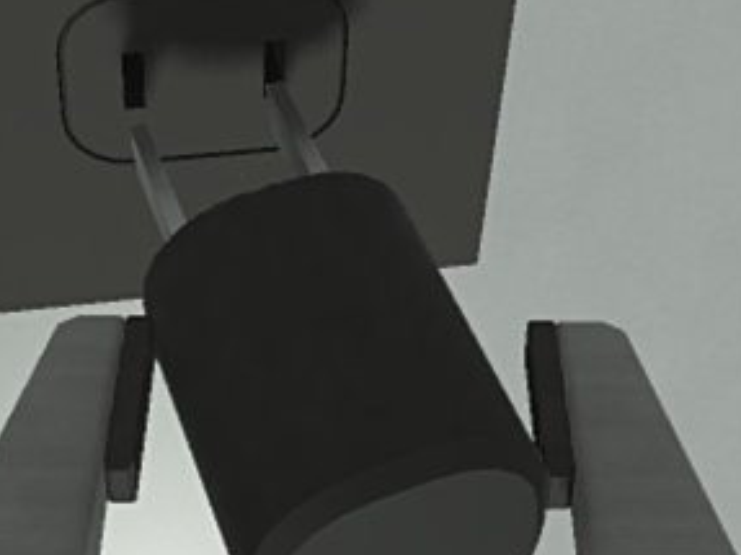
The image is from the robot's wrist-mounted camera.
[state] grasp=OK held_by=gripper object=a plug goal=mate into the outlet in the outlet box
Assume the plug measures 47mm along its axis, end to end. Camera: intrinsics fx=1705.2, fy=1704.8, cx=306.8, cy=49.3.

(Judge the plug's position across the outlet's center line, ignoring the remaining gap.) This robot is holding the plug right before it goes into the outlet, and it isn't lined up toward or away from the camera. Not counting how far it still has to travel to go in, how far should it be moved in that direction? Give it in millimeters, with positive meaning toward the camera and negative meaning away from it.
+2.8 mm
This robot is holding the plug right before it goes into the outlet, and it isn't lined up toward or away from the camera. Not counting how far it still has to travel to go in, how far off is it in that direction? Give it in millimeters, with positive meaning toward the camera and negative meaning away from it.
-2.8 mm
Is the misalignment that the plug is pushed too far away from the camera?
Yes
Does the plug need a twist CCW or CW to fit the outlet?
It needs a 6° twist CW.
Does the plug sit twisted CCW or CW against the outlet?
It sits twisted 6° CCW.
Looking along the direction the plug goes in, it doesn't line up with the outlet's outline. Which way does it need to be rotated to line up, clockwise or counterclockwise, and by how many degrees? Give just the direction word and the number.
clockwise 6
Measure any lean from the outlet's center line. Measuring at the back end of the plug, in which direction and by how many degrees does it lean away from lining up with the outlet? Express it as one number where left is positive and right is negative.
-10°
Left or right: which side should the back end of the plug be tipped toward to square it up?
Left
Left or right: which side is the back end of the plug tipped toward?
Right
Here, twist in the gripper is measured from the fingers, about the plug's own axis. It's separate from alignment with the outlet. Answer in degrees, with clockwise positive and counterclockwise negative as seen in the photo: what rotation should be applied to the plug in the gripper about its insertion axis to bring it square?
+4°
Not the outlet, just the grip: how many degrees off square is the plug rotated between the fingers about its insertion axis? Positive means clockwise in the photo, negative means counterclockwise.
-4°
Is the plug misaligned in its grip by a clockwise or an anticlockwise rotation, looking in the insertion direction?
Anticlockwise
